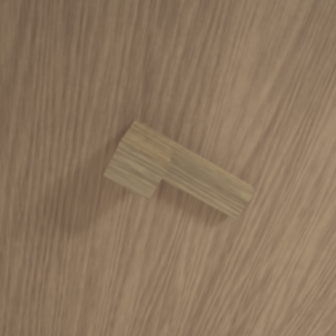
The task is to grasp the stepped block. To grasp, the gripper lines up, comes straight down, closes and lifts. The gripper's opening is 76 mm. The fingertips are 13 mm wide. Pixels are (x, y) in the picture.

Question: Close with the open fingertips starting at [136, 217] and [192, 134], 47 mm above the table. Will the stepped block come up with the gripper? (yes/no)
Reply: yes
